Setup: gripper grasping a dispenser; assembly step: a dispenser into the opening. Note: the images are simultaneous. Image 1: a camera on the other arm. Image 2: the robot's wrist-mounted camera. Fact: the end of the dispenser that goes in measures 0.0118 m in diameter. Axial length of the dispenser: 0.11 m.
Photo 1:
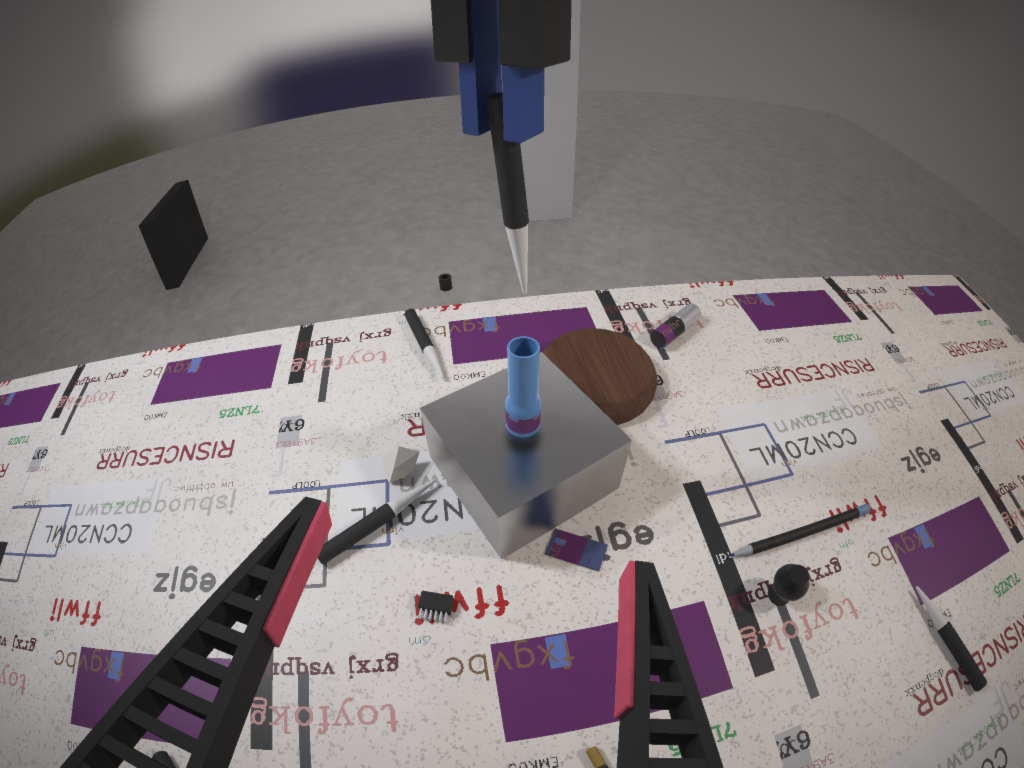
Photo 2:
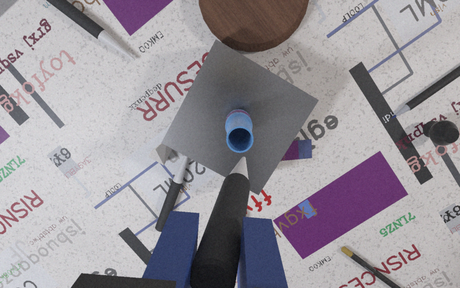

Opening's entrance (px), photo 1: (523, 347)
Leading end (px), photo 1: (524, 292)
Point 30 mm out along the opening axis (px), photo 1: (523, 307)
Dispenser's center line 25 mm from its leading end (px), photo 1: (520, 253)
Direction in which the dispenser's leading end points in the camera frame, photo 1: [0.12, 0.72, 0.68]
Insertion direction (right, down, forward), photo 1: [0.02, 0.70, 0.72]
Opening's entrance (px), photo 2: (239, 139)
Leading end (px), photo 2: (243, 158)
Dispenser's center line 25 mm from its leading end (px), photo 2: (239, 172)
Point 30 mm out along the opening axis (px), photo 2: (240, 150)
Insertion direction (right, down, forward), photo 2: [0.01, -0.25, 0.97]
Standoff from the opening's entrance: 41.9 mm
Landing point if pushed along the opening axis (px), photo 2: (242, 141)
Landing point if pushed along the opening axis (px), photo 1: (524, 349)
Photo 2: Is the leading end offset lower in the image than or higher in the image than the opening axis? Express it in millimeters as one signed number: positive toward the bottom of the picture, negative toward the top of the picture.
1.6
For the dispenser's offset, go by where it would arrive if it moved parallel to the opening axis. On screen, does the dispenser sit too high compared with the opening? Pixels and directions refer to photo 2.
No
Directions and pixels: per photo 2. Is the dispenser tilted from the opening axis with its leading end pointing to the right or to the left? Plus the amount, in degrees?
6° right
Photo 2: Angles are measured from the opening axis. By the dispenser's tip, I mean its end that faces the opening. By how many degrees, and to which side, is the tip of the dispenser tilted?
6° to the right
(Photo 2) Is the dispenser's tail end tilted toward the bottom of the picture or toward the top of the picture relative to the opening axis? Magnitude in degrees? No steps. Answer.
1° down
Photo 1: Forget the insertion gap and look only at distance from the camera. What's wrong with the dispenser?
Too close to the camera.
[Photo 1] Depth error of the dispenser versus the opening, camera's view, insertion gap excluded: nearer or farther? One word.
nearer
